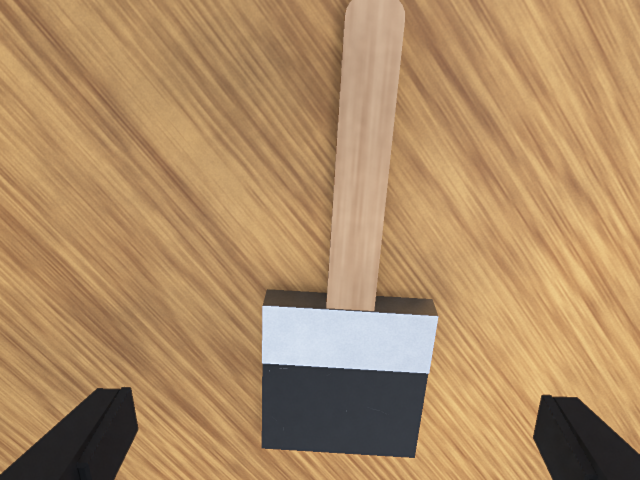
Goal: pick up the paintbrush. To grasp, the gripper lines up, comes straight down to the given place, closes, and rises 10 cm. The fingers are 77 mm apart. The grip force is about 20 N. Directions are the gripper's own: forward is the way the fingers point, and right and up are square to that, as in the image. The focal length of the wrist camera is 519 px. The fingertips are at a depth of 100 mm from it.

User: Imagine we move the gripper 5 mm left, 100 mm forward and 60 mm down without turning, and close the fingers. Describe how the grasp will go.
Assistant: A finger hits the paintbrush on the way in.

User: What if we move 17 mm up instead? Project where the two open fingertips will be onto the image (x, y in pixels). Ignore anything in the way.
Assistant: [121, 331] and [550, 337]

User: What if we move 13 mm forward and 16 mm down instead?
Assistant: [164, 424] and [503, 431]
